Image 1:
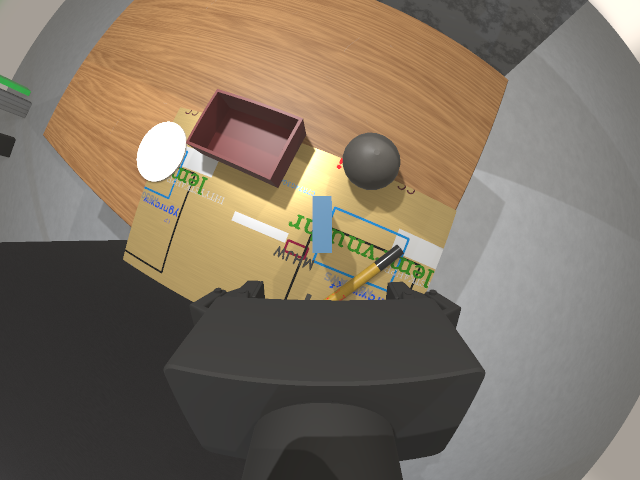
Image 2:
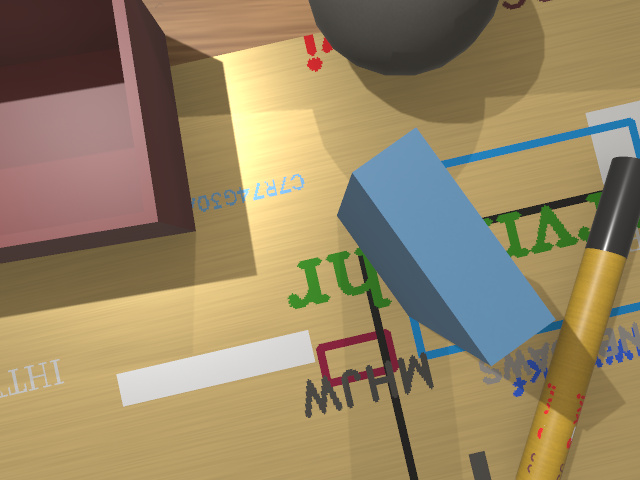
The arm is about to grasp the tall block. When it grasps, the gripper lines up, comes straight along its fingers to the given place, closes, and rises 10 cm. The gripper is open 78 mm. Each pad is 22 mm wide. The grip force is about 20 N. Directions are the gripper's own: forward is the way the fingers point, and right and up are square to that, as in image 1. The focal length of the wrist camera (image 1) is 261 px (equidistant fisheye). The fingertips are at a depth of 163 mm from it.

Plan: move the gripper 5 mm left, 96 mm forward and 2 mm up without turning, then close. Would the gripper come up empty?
No

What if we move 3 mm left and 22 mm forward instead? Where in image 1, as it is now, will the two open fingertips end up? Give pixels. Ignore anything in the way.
(267, 281) and (375, 282)

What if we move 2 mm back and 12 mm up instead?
(262, 281) and (388, 282)
